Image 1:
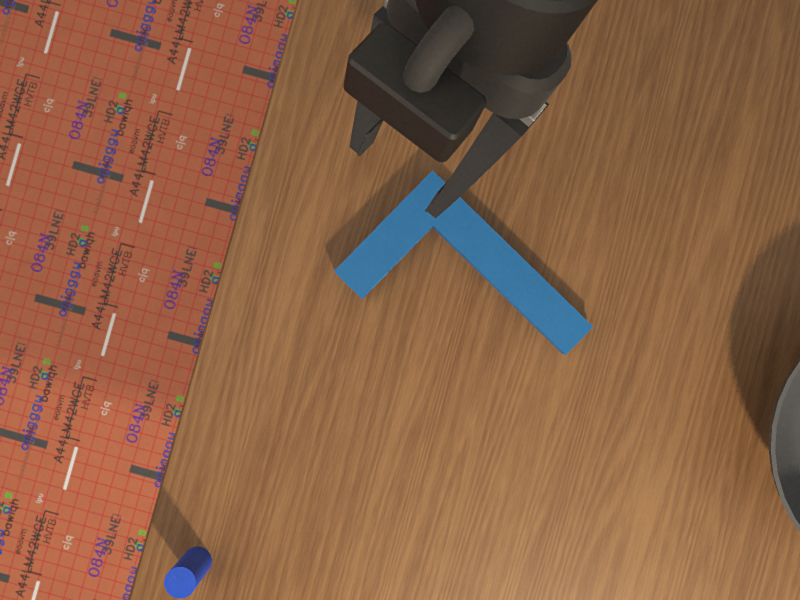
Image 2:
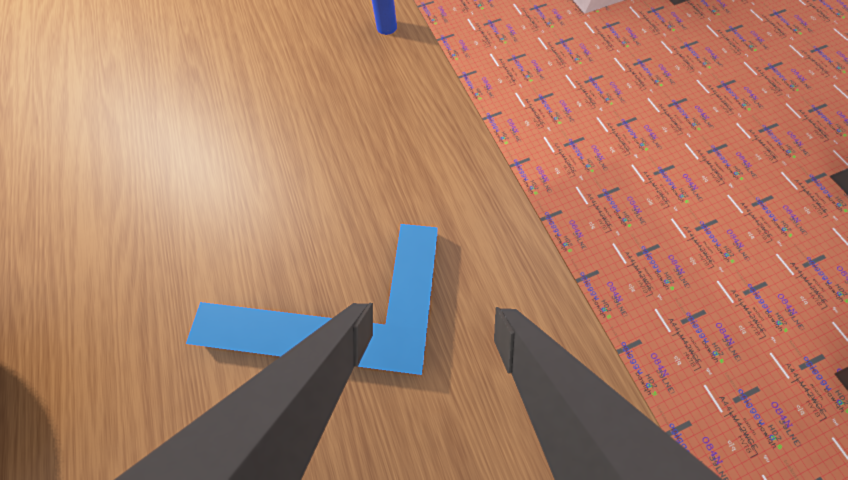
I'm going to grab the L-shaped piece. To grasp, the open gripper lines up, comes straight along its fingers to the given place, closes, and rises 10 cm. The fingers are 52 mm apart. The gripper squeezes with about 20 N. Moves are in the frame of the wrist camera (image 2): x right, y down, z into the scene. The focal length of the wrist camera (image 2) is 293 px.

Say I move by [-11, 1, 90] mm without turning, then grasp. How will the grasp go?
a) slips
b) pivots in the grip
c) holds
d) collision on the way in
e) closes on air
c

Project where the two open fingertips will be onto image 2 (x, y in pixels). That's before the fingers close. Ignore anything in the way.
[379, 287] and [449, 290]

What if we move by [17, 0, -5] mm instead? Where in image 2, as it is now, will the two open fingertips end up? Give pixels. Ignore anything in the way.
[411, 322] and [539, 327]

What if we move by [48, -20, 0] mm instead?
[484, 271] and [607, 275]

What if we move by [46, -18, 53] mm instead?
[463, 266] and [549, 269]

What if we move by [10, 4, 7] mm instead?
[398, 323] and [513, 327]

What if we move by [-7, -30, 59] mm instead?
[377, 246] and [460, 248]

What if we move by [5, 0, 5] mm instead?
[385, 316] and [502, 320]

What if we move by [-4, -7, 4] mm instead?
[365, 301] and [483, 305]

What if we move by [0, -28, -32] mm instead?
[355, 258] and [518, 263]
